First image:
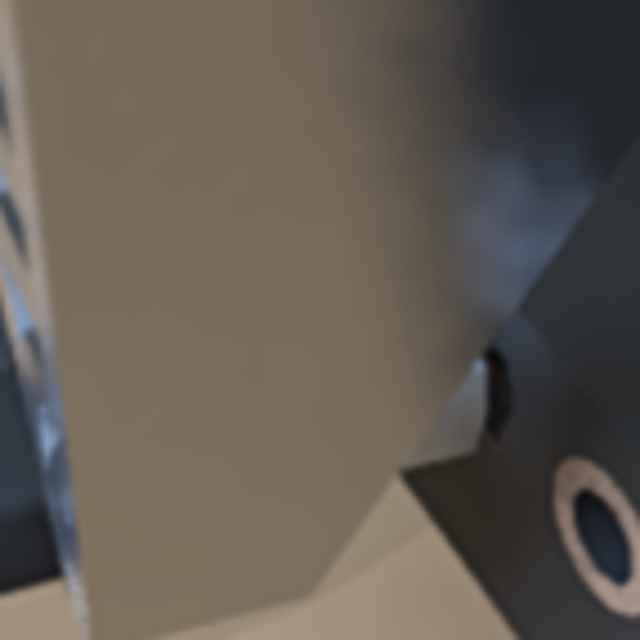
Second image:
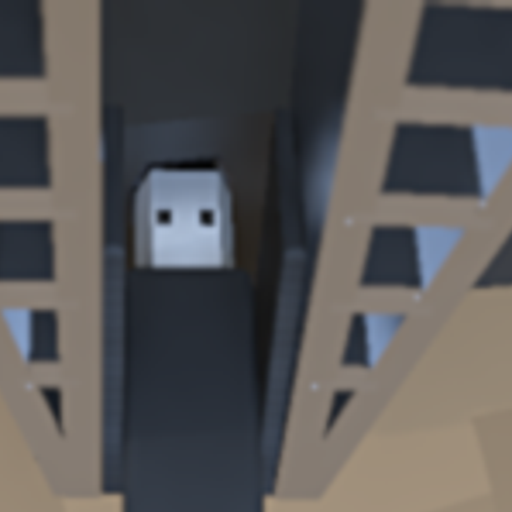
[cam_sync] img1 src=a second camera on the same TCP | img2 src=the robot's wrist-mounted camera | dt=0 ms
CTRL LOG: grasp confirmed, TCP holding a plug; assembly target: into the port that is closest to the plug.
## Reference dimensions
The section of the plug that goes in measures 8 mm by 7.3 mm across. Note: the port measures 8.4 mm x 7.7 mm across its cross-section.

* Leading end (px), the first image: (462,369)
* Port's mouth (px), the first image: (472,365)
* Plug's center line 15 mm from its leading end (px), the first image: (242,422)
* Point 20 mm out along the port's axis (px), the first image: (201,480)
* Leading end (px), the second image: (182,197)
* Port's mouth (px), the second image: (180,190)
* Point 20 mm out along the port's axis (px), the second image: (227,370)
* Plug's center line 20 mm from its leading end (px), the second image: (187,377)
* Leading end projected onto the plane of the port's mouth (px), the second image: (181,190)
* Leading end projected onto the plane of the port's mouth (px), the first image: (472,365)

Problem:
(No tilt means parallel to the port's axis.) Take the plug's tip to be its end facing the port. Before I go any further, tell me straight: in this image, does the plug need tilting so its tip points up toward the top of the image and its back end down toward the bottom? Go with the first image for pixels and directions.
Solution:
Yes

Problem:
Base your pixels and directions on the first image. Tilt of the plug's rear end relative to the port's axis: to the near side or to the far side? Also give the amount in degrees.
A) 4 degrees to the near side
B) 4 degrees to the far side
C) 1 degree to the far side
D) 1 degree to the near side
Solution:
B

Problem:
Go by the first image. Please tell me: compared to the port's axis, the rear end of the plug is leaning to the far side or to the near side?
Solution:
Far side

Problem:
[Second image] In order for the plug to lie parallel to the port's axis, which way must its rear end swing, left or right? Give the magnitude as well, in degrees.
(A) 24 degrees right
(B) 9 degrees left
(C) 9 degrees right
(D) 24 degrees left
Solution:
C

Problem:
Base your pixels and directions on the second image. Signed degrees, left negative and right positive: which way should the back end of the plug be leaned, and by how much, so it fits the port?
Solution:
+9°
